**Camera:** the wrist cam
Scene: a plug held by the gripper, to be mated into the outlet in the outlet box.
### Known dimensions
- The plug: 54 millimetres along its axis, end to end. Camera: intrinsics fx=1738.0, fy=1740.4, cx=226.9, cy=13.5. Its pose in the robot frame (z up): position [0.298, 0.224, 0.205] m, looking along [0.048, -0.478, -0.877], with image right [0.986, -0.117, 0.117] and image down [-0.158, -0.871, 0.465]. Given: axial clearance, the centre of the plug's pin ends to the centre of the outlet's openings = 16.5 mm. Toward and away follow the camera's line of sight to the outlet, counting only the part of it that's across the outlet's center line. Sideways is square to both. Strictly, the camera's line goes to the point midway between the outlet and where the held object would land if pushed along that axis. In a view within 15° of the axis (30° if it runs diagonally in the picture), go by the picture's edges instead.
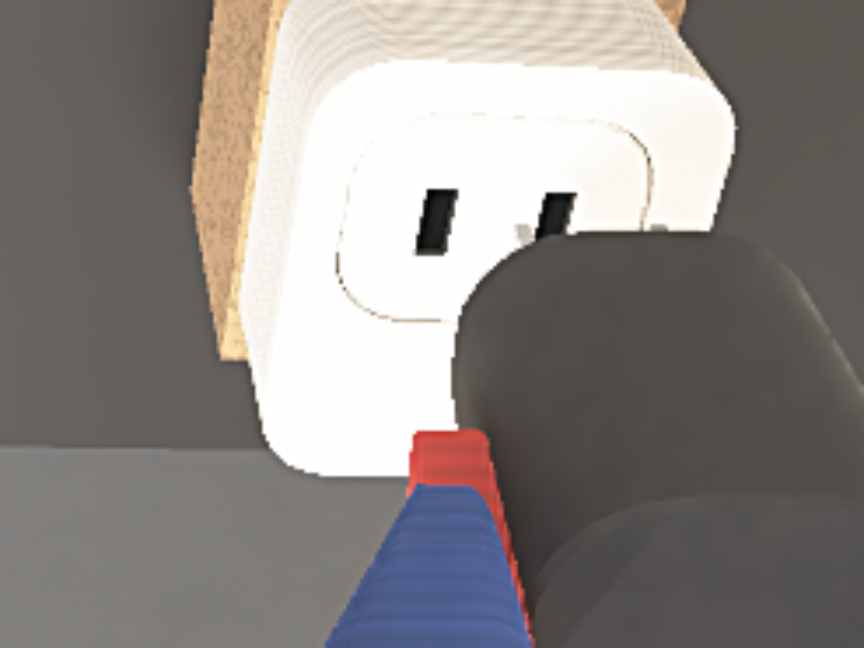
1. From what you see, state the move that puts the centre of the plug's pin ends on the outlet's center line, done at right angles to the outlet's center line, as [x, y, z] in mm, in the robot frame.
[-4.9, -7.4, 0.0]
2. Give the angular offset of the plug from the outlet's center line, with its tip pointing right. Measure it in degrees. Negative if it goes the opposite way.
+3
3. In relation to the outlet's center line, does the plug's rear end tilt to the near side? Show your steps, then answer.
If it were straight, the plug would be seen about 40° from end-on
It's seen about 32° from end-on
Its rear end leans 40 - 32 = 8° to the near side, so its tip points to the far side
=> Yes
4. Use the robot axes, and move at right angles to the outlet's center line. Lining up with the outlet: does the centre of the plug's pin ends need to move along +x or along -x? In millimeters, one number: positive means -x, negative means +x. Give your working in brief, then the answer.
Move right ≈ -7.0 mm, along [0.95, 0.32, 0.00]
Move to the far side ≈ 5.4 mm, along [0.32, -0.95, 0.00]
x: -7.0 × 0.95 + 5.4 × 0.32 = -4.9 mm
=> +4.9
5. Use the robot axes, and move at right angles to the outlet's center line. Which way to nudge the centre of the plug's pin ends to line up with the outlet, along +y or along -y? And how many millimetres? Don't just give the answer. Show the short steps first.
Move right ≈ -7.0 mm, along [0.95, 0.32, 0.00]
Move to the far side ≈ 5.4 mm, along [0.32, -0.95, 0.00]
y: -7.0 × 0.32 + 5.4 × -0.95 = -7.4 mm
=> 7.4 mm -y
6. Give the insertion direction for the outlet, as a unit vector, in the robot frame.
[0.00, 0.00, -1.00]
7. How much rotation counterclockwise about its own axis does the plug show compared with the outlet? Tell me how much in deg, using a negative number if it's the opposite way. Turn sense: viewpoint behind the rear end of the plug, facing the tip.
+6
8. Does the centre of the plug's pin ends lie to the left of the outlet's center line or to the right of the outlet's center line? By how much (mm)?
7.0 mm right
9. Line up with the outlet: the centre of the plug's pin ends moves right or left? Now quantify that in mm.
7.0 mm left
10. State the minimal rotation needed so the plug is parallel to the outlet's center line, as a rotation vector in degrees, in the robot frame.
[7, 6, 0]
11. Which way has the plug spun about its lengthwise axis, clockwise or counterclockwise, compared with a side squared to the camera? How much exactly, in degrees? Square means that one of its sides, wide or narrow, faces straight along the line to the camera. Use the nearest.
23 degrees clockwise
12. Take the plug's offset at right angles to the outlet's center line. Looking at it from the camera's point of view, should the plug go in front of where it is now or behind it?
behind
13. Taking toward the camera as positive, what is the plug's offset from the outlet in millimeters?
5.4 mm
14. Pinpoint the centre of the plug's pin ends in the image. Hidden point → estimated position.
(586,251)
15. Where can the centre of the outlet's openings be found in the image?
(494,223)
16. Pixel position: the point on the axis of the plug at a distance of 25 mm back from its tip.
(646,405)
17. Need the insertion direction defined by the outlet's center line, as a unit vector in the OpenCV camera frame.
[-0.12, -0.47, 0.88]
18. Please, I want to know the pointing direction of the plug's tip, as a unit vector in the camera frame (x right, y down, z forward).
[0.00, -0.37, 0.93]
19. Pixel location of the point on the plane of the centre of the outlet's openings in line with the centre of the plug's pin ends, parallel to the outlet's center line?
(538,157)
